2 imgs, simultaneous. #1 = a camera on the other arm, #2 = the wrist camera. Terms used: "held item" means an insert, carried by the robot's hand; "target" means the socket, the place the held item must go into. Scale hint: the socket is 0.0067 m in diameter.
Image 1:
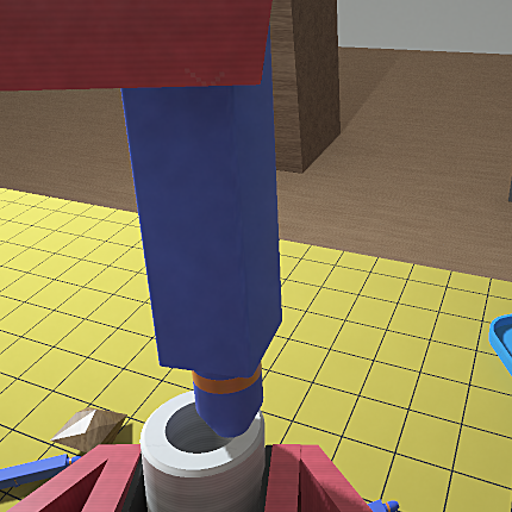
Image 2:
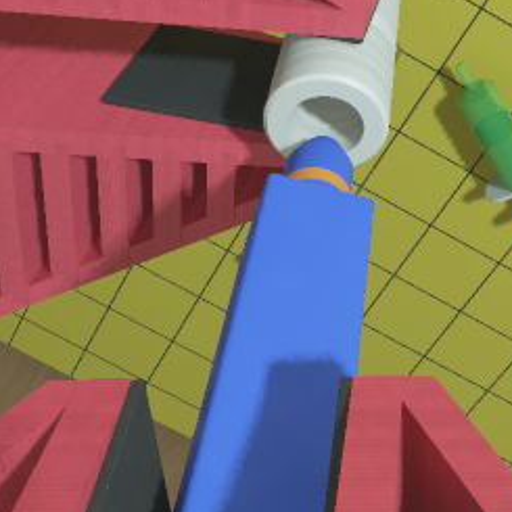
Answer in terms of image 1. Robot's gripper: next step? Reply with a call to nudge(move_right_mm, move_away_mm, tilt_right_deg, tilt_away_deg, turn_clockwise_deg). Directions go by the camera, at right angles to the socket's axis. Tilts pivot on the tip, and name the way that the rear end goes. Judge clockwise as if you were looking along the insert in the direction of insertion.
nudge(-2.5, 0.6, 2, 0, 0)
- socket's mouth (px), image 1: (203, 424)
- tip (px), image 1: (232, 424)
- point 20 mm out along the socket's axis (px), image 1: (191, 217)
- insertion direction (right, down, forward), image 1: [-0.03, 0.94, 0.34]
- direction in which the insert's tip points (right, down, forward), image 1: [0.01, 0.94, 0.35]
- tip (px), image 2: (323, 150)
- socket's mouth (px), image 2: (325, 126)
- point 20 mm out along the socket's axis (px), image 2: (291, 318)
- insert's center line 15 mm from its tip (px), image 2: (298, 282)
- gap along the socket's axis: 0.2 mm
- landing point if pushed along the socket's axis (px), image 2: (323, 148)
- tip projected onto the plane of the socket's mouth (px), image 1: (232, 426)
